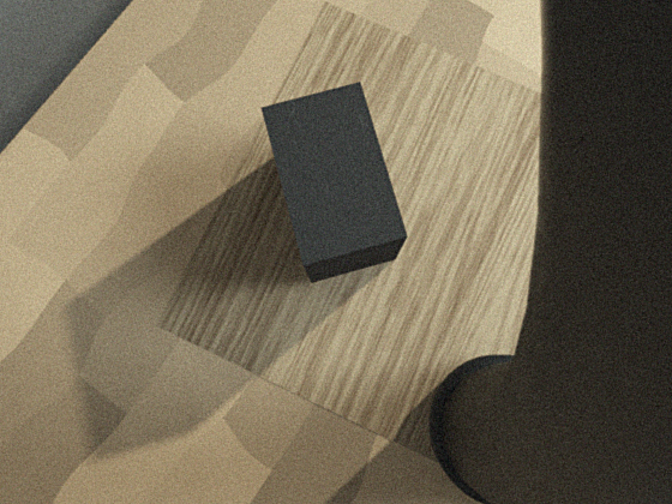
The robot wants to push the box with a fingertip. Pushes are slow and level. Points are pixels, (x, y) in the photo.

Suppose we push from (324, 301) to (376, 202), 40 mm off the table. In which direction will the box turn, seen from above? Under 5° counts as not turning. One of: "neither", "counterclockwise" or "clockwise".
counterclockwise
